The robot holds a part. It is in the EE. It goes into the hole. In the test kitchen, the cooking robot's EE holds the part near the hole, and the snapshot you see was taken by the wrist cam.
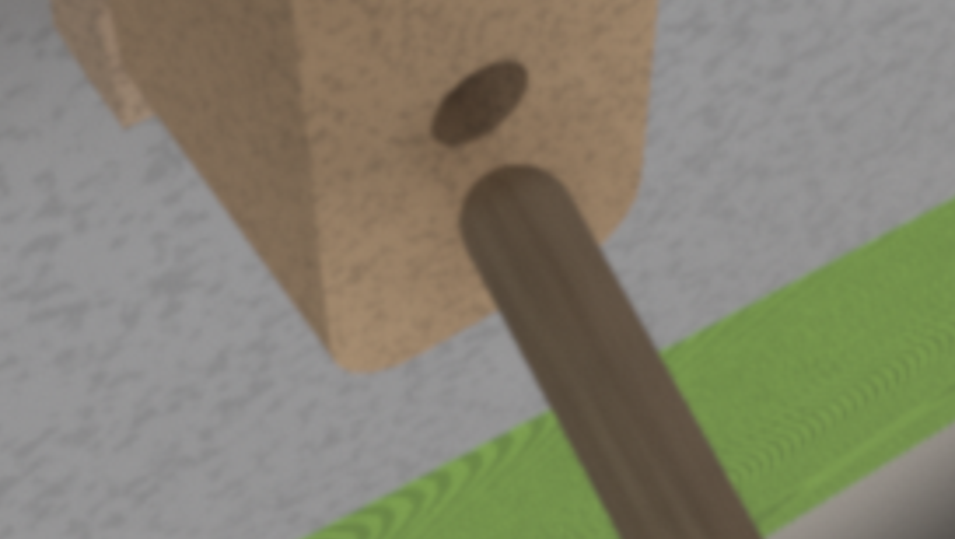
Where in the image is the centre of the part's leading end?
[492, 175]

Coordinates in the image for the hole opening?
[480, 103]

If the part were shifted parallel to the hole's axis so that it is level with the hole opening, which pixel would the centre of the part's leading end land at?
[437, 106]

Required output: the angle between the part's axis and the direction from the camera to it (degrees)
68

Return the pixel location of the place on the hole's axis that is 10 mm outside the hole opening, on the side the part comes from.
[559, 199]

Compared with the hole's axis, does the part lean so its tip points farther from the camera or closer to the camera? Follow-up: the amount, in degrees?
7 degrees closer

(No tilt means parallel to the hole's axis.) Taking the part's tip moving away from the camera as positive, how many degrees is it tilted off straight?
-7°

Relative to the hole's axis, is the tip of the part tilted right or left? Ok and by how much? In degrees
10 degrees right

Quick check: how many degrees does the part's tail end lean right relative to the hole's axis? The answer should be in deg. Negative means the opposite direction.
-10

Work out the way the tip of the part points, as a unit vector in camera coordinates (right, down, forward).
[-0.49, -0.81, 0.34]

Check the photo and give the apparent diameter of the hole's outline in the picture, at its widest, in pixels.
116

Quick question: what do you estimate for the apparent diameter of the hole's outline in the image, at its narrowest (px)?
59

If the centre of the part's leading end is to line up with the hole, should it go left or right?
Right

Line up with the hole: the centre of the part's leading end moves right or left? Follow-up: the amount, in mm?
2 mm right

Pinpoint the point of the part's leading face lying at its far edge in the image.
[499, 182]

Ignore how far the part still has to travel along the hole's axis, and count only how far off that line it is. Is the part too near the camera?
Yes

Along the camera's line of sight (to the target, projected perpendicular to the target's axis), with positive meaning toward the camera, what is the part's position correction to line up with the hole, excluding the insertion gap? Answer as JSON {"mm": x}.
{"mm": -3}

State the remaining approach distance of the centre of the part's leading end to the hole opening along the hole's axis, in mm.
7 mm
